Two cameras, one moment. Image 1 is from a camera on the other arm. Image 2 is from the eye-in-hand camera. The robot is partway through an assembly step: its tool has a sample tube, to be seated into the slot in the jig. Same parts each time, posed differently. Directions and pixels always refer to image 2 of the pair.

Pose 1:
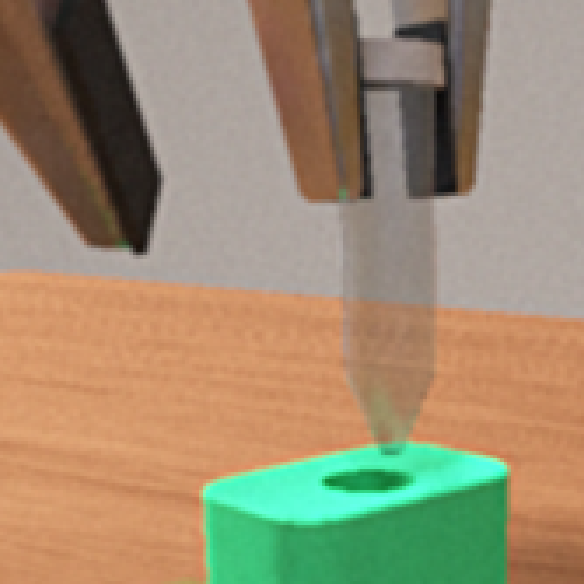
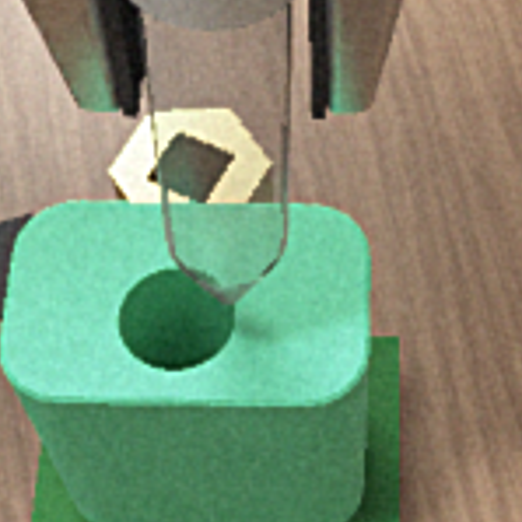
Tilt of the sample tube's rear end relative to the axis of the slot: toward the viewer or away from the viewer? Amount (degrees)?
Away, 2 degrees

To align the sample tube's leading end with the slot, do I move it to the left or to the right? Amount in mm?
Left, 9 mm

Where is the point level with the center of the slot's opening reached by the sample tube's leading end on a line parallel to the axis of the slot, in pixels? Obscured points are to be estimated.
[231, 303]

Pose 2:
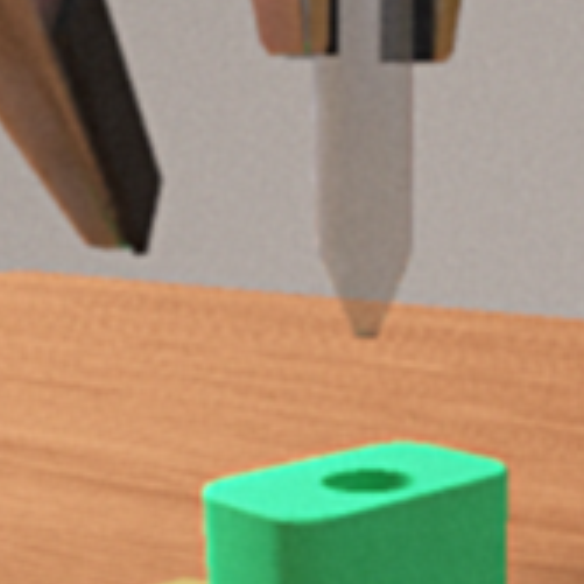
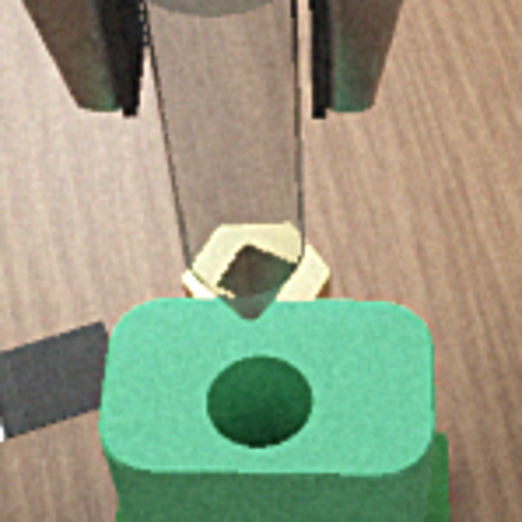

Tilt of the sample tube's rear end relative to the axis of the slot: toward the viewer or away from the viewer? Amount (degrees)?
0 degrees

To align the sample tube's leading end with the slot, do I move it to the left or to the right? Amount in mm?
0 mm

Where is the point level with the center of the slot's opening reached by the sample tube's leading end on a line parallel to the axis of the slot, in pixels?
[259, 401]

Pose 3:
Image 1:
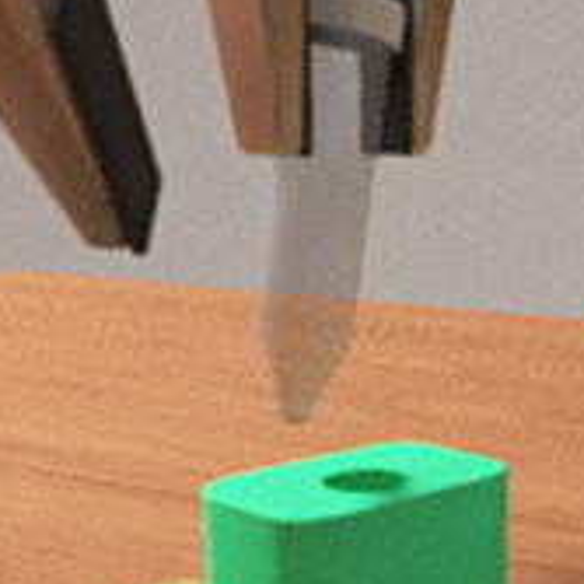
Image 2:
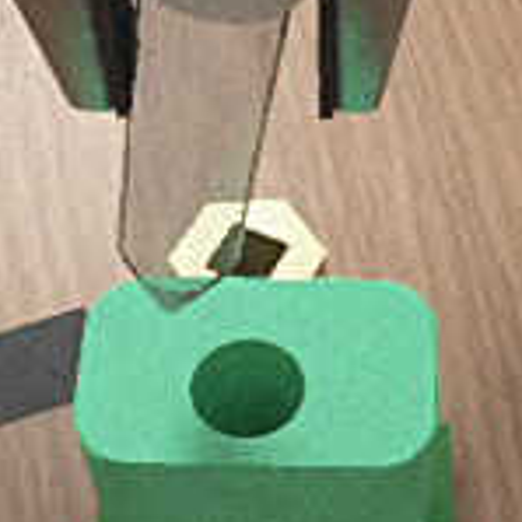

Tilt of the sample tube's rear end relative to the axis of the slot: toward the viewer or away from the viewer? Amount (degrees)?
Toward, 3 degrees

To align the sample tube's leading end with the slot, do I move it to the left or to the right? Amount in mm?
Right, 10 mm

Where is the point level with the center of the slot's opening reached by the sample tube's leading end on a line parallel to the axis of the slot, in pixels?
[178, 345]
